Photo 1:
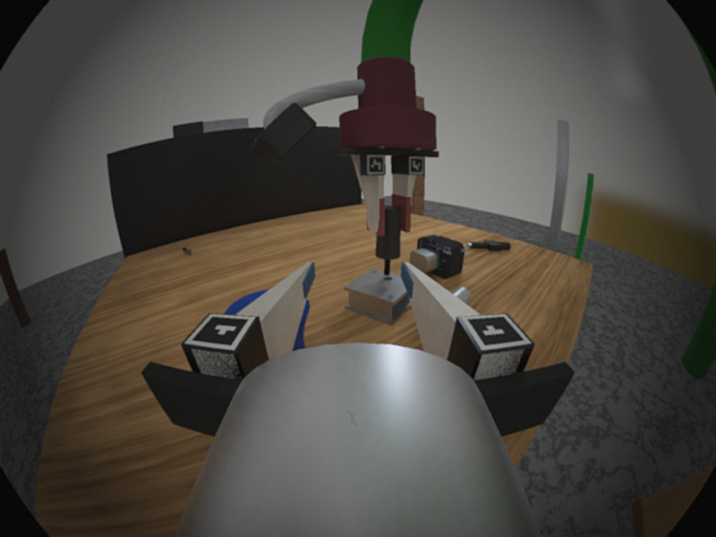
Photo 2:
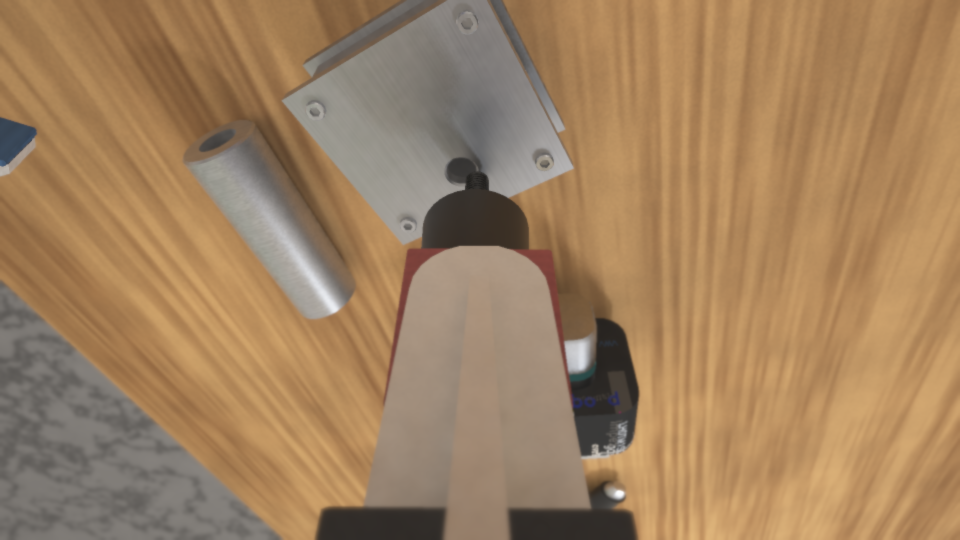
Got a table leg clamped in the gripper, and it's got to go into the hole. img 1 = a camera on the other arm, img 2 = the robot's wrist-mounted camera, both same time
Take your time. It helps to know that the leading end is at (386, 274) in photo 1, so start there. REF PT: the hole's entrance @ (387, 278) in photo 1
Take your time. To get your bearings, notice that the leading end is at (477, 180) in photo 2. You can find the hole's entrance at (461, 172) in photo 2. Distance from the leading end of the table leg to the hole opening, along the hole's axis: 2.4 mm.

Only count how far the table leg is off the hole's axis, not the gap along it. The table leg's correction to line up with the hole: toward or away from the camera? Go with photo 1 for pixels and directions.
Toward
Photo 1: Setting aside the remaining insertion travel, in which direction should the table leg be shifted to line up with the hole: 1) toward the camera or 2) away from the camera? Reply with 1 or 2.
1
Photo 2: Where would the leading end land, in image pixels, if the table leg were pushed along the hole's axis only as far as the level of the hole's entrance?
(477, 175)
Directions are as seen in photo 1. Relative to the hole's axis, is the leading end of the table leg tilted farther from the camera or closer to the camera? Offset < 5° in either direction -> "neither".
neither
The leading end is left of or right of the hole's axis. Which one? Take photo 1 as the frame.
left
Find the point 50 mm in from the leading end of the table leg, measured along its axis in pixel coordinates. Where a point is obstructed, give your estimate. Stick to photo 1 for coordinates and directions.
(389, 223)
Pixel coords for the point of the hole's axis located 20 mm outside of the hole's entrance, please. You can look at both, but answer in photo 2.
(458, 220)
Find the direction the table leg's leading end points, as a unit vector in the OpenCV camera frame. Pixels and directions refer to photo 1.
[0.00, 0.92, 0.39]
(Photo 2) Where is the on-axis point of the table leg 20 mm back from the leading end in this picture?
(475, 232)
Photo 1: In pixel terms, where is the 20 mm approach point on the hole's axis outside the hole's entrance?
(388, 259)
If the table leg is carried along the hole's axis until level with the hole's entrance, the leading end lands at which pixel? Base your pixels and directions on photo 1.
(386, 276)
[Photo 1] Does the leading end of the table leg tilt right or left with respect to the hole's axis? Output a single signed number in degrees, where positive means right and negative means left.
-2
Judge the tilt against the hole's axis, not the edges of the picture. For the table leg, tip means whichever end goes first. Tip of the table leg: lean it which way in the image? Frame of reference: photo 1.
Right
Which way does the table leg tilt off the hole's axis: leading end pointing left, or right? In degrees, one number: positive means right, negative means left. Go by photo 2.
0
